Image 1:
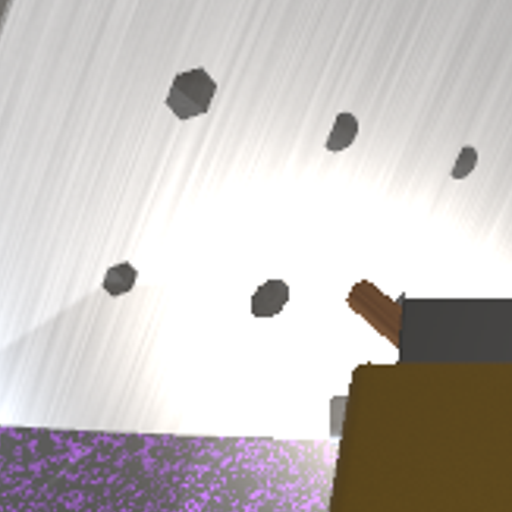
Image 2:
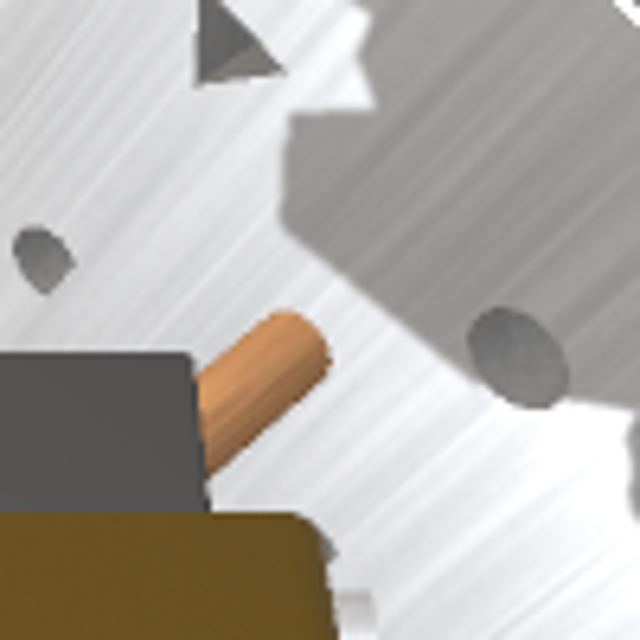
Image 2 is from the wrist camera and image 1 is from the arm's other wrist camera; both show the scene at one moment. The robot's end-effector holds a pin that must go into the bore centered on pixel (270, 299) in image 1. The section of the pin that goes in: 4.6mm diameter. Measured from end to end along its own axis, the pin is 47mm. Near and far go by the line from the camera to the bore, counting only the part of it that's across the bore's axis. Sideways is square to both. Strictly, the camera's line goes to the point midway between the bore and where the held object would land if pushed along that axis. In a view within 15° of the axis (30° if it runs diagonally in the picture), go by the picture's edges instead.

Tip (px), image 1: (360, 294)
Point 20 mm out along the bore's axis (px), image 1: (355, 378)
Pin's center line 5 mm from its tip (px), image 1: (382, 313)
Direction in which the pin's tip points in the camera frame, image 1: [-0.63, -0.37, 0.68]
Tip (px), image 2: (295, 347)
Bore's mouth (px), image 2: (518, 359)
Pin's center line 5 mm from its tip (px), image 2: (243, 392)
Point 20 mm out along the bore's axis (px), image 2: (312, 554)
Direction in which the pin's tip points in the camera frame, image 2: [0.63, -0.36, 0.68]
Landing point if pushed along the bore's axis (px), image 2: (362, 290)
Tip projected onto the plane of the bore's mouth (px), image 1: (332, 271)
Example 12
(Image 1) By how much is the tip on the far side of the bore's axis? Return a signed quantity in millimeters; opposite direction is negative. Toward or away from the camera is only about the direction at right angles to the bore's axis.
5
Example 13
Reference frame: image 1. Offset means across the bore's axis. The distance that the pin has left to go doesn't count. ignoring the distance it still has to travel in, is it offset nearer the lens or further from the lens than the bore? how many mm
further from the lens, 5 mm
